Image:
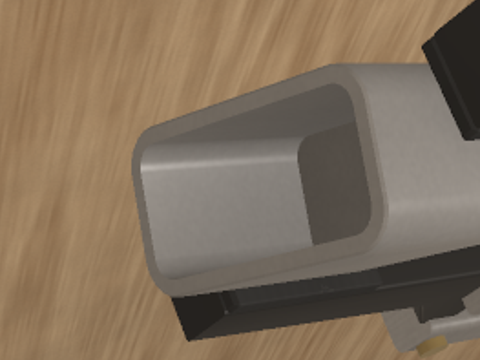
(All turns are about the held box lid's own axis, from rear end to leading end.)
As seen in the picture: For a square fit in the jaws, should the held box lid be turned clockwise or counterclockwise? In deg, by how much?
Counterclockwise, 17 degrees
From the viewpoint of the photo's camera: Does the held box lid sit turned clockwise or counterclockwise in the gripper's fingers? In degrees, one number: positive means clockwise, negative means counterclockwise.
17
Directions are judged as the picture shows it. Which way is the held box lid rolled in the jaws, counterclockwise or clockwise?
Clockwise
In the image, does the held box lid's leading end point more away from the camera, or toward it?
Toward
